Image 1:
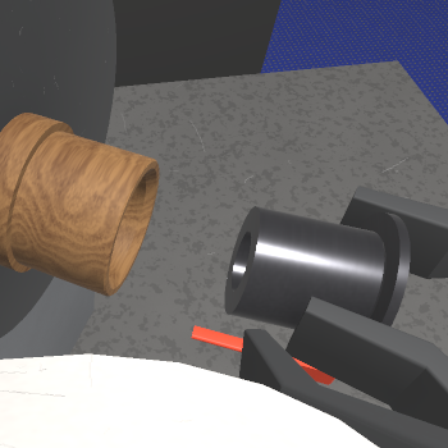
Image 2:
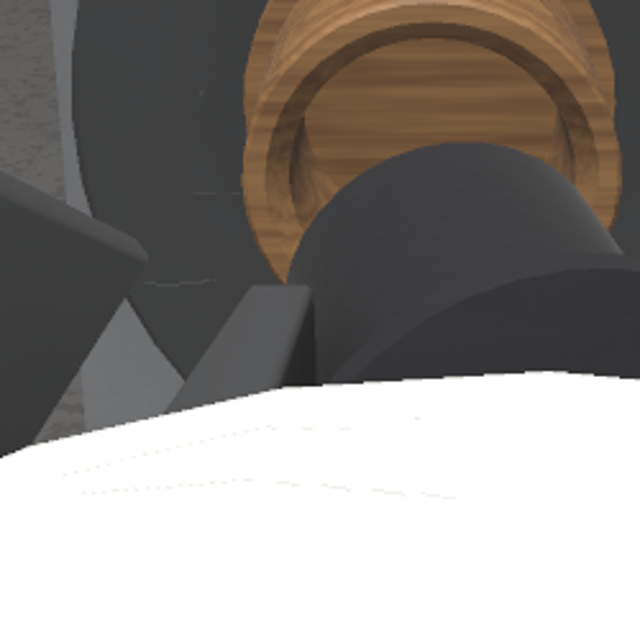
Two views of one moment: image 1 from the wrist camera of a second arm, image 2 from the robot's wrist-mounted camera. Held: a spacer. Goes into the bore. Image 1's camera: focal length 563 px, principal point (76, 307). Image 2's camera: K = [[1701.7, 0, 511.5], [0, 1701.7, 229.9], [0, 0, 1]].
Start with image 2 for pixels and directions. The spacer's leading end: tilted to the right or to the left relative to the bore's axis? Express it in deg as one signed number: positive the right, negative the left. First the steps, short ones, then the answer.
Leading end at (448, 294)
10 mm back along its center line: (482, 361)
If it were straight, that would be at (451, 352)
The difference has a component of 30.3 px to the right
At about 14.39 px/mm, that's 30.3 / 14.39 = 2.1 mm
Its tail end leans asin(2.1 / 10) = 12° that way, so its leading end points to the left
=> -12
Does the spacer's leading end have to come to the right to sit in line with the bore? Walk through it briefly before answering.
Leading end at (448, 294), bore at (433, 184)
Gap along the axis ≈ 25.5 mm
Pushed straight in, it lands at (443, 177)
Its miss has a component of 10.3 px to the right
Scale that way ≈ 11.28 px/mm
Offset = 10.3 / 11.28 = 0.9 mm
=> no
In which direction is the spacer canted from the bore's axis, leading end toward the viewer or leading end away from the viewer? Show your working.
Leading end at (448, 294)
10 mm back along its center line: (482, 361)
If it were straight, that would be at (451, 352)
The difference has a component of 12.3 px away from the viewer
At about 12.96 px/mm, that's 12.3 / 12.96 = 0.9 mm
Its tail end leans asin(0.9 / 10) = 5° that way, so its leading end points toward the viewer
=> toward
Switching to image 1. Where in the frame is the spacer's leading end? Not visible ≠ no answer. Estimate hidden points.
(240, 260)
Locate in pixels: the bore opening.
(133, 230)
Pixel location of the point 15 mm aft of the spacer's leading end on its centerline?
(307, 275)
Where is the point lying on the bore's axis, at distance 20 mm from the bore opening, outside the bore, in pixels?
(215, 257)
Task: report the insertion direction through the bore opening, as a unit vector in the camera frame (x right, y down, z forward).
[-0.90, -0.35, 0.25]
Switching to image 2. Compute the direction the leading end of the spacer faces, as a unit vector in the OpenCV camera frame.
[-0.27, -0.44, 0.86]
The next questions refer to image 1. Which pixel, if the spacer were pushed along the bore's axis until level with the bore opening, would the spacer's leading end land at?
(135, 225)
